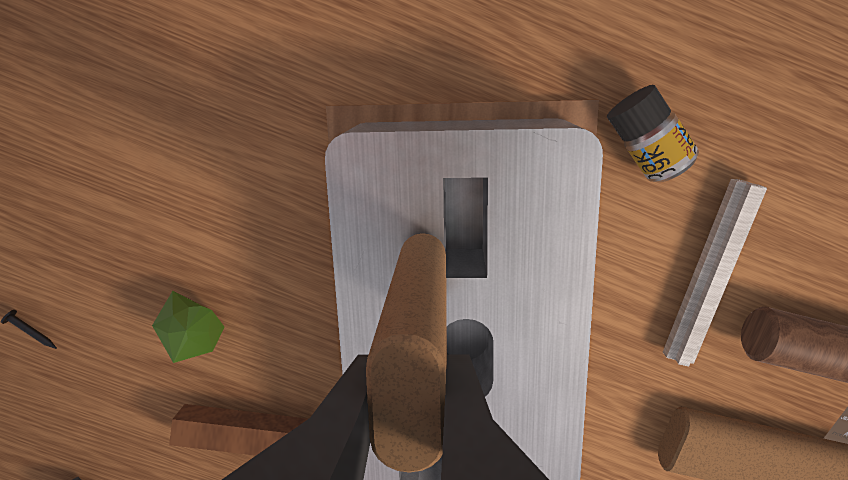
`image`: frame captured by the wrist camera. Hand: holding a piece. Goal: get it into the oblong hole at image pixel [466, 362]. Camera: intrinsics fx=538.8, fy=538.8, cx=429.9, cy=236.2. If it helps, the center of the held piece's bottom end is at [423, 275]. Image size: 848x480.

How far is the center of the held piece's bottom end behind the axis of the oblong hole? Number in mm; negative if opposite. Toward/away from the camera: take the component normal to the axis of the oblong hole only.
-38.1
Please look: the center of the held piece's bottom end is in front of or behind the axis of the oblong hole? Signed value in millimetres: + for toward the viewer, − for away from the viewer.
+38.1
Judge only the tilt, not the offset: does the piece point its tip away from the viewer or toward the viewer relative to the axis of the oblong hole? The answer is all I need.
Away
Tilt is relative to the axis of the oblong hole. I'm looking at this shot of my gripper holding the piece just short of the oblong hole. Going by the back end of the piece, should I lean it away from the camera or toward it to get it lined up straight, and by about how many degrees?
Away from the camera, 3°
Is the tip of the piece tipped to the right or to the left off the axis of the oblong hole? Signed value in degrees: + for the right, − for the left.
-1
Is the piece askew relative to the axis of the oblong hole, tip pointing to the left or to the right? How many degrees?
1 deg left
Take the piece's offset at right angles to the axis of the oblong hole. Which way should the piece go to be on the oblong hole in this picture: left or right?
right
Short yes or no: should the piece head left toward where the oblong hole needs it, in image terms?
No
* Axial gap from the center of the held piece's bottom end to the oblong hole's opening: 2.8 mm
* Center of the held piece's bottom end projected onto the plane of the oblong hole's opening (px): [424, 273]
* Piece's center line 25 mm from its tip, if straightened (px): [419, 302]
